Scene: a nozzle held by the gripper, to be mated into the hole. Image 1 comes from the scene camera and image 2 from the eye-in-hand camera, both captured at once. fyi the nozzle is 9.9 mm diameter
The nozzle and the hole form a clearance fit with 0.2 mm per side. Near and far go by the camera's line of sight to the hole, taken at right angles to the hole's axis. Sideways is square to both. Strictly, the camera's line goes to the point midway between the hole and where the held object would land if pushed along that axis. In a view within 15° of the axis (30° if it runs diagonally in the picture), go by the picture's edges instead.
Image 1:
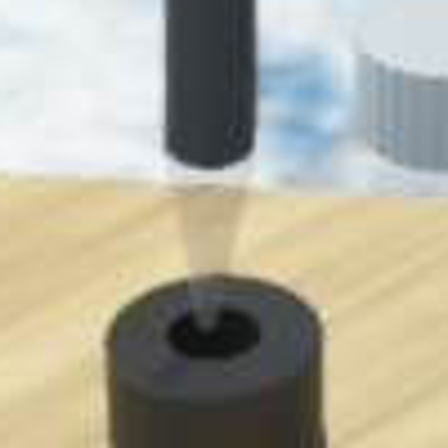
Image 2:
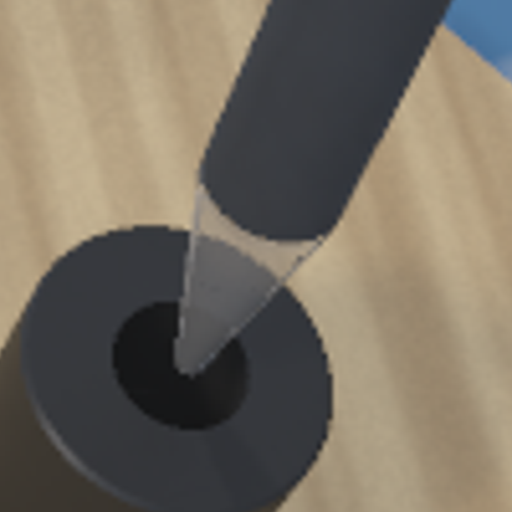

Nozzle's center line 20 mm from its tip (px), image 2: x=267, y=197
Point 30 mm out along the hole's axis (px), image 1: x=205, y=99
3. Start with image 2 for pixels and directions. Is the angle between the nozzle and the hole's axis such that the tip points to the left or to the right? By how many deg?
5° right
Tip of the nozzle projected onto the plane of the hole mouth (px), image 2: x=181, y=374
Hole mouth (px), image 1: x=213, y=333
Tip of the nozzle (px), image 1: x=207, y=324
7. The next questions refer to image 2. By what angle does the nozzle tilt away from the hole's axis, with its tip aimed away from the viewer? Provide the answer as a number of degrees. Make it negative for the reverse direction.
-2
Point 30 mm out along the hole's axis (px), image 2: x=332, y=140
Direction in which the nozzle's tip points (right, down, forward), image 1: [-0.06, 0.93, 0.37]
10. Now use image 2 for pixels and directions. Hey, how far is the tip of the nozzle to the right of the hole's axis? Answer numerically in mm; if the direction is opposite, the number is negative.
0
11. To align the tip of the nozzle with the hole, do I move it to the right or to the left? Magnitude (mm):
0 mm
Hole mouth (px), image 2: x=181, y=365
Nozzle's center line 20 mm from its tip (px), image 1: x=209, y=159
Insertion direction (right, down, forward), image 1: [-0.04, 0.89, 0.45]
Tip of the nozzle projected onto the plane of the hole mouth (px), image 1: x=208, y=335
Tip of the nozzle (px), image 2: x=188, y=364
